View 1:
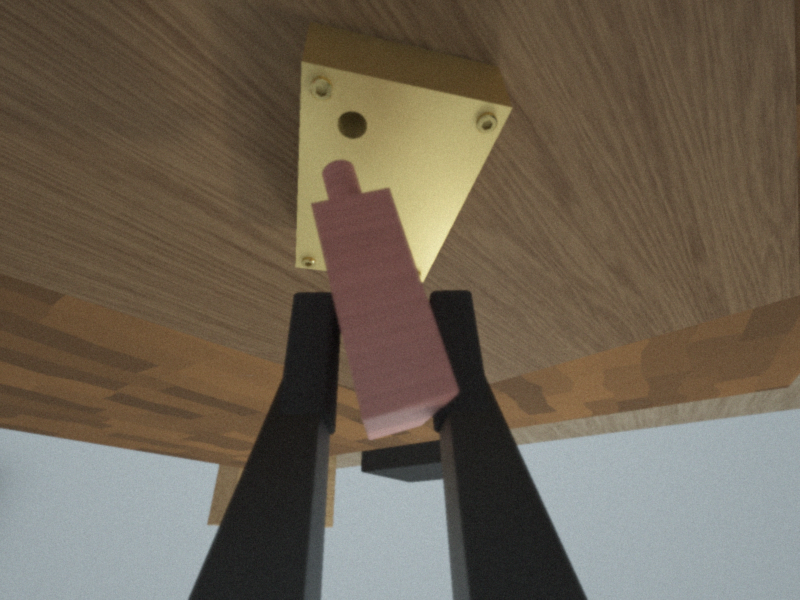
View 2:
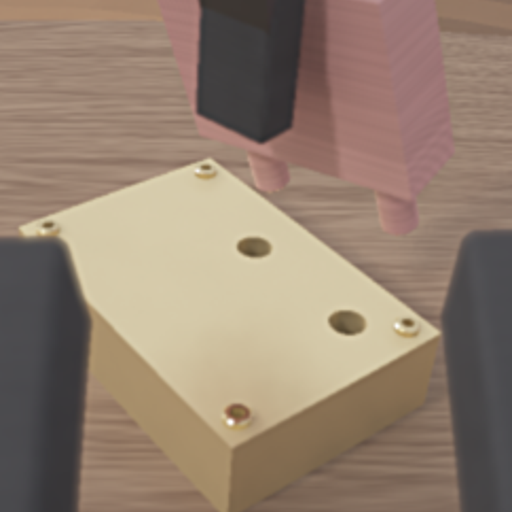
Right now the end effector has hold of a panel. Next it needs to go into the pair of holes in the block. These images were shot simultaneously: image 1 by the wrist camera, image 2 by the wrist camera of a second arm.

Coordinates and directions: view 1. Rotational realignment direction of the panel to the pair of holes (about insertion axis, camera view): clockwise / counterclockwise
clockwise

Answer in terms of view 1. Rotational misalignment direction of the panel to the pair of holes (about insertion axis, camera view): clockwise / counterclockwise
counterclockwise

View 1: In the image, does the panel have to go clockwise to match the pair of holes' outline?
Yes.

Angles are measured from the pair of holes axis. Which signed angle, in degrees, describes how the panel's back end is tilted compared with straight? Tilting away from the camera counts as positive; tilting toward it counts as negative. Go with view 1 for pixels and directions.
+7°

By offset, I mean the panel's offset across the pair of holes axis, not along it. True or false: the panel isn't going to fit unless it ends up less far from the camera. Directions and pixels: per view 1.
False

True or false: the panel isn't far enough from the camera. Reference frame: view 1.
True

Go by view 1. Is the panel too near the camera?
Yes

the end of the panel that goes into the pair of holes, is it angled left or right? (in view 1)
left
